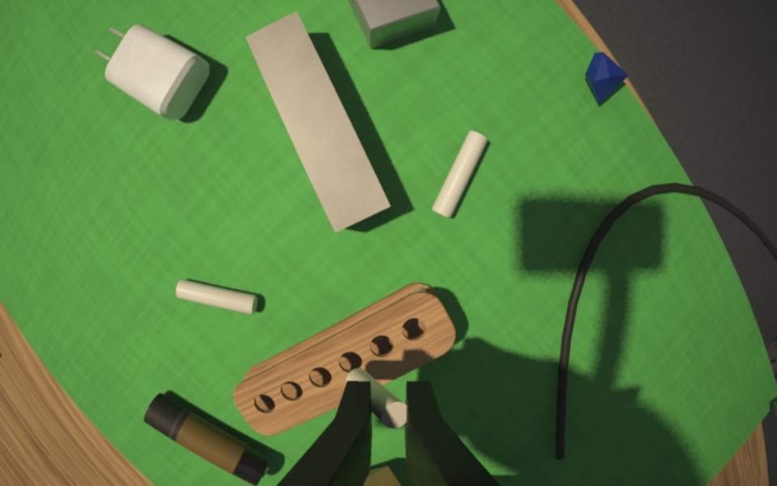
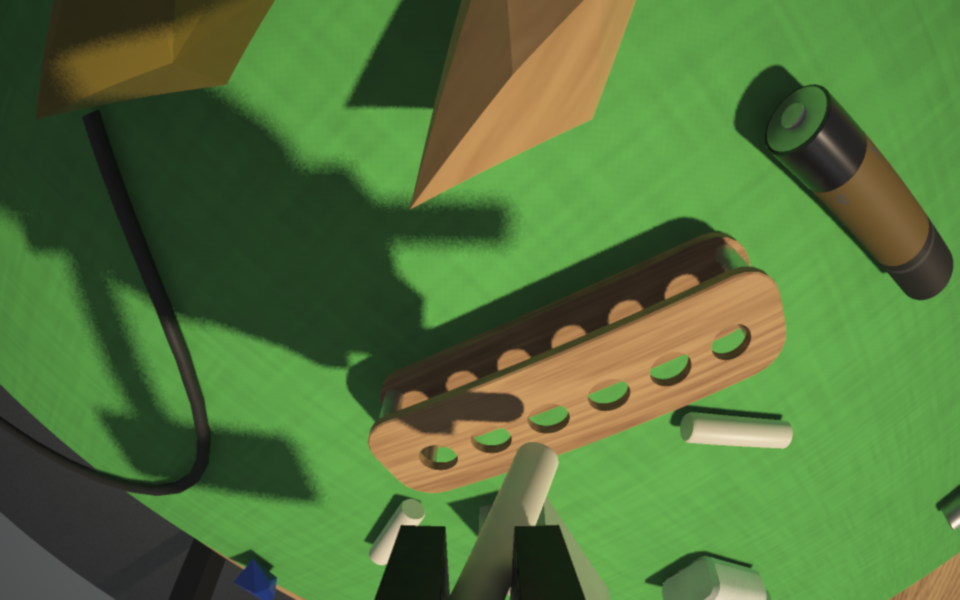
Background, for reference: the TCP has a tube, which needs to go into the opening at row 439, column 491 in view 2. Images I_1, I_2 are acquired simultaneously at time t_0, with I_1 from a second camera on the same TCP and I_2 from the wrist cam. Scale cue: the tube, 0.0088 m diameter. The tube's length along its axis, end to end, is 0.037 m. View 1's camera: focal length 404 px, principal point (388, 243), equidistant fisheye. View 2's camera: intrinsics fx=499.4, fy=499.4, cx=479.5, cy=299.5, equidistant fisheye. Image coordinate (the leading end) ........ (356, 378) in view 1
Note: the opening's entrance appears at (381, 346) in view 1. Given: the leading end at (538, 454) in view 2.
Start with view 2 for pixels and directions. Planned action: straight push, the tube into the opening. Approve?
Not yet. Swing the tube's tail end 20.9° right and 5.2° towards the camera, pivoting on its leading end. Move the tube 10.2 mm left and 8.0 mm away from the camera. Then push it straight in.
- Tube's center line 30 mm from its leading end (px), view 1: (386, 407)
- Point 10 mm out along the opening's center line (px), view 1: (382, 355)
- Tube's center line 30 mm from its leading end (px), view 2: (483, 584)
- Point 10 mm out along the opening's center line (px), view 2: (490, 473)
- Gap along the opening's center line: 11.9 mm
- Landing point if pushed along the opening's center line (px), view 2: (535, 414)
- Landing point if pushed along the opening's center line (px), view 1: (358, 366)
